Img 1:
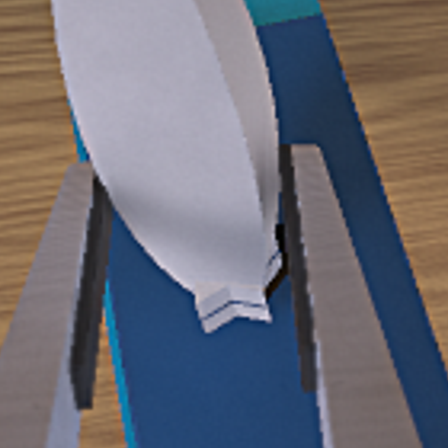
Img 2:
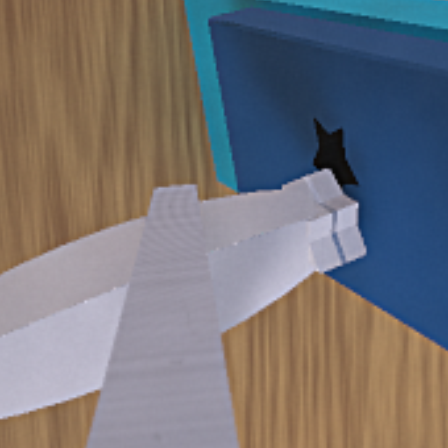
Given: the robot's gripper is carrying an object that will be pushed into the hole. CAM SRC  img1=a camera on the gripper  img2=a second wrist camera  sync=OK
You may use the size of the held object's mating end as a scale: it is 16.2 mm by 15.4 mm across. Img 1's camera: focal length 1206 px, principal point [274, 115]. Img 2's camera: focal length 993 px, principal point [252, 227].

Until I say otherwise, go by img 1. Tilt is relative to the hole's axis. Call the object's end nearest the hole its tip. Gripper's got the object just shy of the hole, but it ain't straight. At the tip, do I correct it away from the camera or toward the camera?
Away
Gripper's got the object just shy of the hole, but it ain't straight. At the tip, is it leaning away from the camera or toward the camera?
Toward
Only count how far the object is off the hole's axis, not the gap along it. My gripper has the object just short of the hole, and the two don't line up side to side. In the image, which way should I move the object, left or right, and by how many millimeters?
Right, 6.6 mm
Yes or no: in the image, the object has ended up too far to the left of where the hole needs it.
Yes
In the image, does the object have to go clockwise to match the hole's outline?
No.
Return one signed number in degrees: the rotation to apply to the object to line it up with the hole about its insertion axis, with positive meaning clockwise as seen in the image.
-23
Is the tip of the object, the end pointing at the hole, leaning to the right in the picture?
Yes
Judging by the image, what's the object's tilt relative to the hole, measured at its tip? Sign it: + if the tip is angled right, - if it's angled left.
5°
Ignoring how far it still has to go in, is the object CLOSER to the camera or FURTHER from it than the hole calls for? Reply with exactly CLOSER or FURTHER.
CLOSER
